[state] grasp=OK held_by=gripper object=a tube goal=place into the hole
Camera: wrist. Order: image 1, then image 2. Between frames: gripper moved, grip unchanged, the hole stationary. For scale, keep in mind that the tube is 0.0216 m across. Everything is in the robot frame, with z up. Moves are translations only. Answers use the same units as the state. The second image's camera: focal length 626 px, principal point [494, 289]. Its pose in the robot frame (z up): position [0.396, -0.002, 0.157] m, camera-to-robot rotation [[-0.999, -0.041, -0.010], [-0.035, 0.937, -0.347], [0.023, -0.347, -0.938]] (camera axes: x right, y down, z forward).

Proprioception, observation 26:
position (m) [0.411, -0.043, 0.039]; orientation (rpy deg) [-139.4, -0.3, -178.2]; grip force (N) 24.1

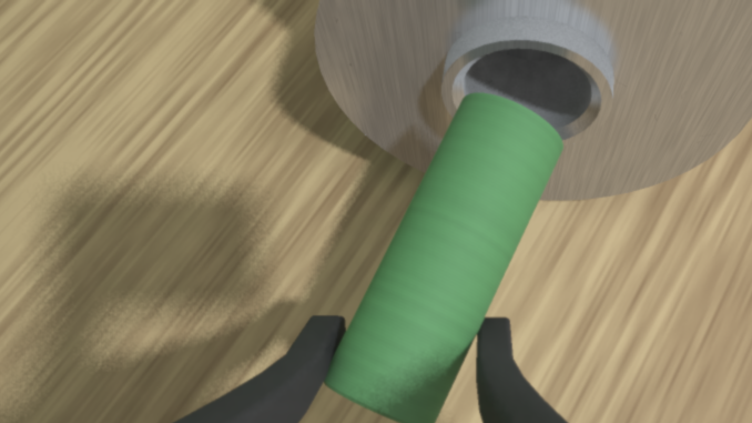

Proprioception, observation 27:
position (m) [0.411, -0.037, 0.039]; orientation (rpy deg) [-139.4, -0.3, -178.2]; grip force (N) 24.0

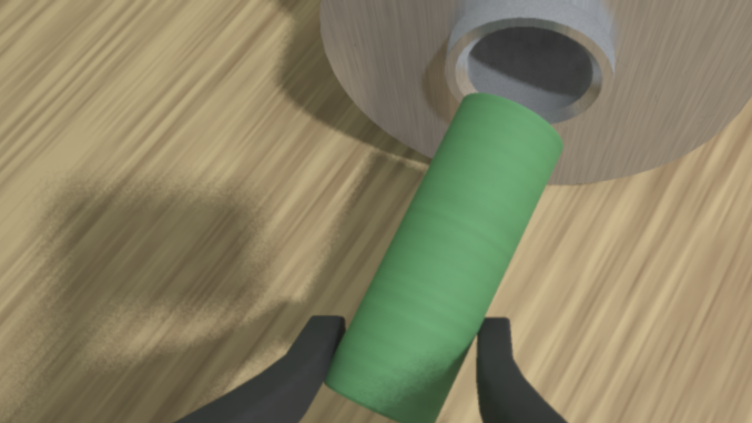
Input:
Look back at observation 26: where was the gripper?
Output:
[0.411, -0.043, 0.039]
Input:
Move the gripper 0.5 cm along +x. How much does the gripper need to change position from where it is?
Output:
[0.005, 0.000, 0.000]
